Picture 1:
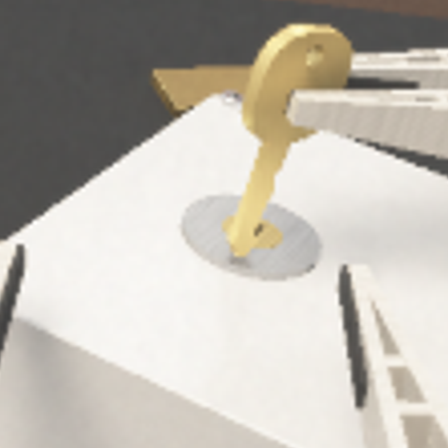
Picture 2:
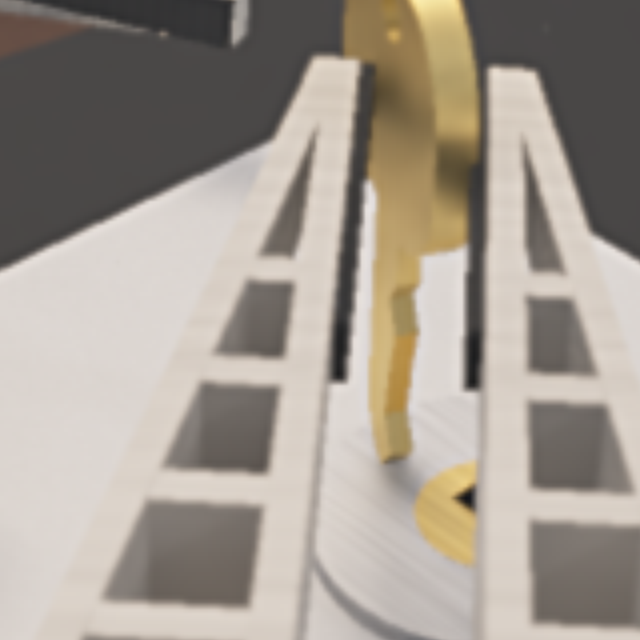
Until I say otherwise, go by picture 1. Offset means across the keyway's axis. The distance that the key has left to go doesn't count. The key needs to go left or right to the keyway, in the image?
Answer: Right
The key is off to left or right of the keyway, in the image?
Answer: Left
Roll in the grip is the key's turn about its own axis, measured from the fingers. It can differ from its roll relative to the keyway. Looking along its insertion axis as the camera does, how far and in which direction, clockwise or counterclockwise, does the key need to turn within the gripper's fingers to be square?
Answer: It needs to turn 19° clockwise in the fingers.
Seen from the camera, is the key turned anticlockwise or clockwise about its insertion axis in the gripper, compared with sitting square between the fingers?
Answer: Anticlockwise
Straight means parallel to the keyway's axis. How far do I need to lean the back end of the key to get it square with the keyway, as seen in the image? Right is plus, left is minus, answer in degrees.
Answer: -4°
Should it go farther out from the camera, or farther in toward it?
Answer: Farther out from the camera, 10.2 mm.
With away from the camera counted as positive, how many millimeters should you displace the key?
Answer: 10.2 mm
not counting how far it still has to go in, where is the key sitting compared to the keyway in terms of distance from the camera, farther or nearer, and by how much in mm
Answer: nearer, 10.2 mm
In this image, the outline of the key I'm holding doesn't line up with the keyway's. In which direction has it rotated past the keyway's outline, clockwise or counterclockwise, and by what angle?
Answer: Clockwise, 27°.
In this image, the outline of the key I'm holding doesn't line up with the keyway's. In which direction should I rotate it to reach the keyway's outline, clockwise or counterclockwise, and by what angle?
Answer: Counterclockwise, 27°.
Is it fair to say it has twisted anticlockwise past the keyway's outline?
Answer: No
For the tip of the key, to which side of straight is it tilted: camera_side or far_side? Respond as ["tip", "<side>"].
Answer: ["tip", "camera_side"]
